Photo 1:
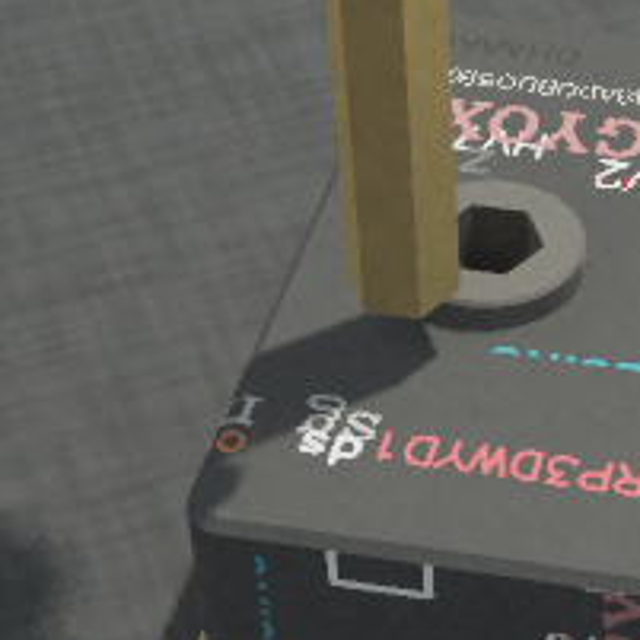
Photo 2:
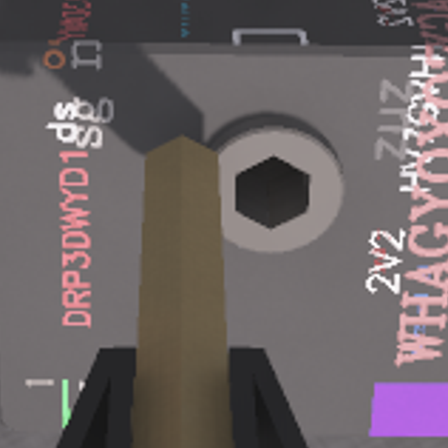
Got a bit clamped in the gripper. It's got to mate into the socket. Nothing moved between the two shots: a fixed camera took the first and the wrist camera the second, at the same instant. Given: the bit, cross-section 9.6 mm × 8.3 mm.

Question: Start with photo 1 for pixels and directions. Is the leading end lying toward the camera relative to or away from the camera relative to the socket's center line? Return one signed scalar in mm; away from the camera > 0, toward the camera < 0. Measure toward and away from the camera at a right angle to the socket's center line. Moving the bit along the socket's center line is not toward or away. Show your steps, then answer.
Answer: Photo 1: leading end at [404, 287], socket at [488, 238]
Photo 2: leading end at [182, 169], socket at [272, 193]
Let g be the gap along the axis, d the offset away from photo 1's camera, and s the offset to the right in photo 1
s ≈ -7.3 mm
In photo 1 it looks -3.8 mm out along the axis: 0.76 g + 0.65 d + 0.01 s = -3.8
In photo 2 it looks -10.0 mm across the axis (right is positive): 0.99 d + 0.14 s = -10.0
Solving: g = 2.9 mm, d = -9.1 mm
Answer: -9.1
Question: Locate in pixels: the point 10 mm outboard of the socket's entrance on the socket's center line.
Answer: [485, 149]
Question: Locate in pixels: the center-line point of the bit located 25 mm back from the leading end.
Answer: [389, 45]
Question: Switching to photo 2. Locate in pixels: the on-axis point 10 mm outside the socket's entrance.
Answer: [277, 238]
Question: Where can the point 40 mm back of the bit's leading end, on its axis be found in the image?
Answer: [182, 384]
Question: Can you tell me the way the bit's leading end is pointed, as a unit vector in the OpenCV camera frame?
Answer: [0.00, -0.46, 0.89]
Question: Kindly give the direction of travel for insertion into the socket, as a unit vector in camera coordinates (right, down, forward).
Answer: [0.00, -0.46, 0.89]
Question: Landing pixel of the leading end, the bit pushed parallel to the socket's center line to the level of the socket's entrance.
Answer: [182, 157]
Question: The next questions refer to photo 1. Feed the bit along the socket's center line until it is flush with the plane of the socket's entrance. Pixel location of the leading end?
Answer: [406, 312]
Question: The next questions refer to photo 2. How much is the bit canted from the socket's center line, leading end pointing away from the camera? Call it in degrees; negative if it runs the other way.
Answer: 0
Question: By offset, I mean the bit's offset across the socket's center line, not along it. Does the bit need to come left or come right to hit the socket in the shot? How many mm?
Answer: Right, 10.4 mm
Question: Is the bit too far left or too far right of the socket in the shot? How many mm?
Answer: Left, 10.4 mm
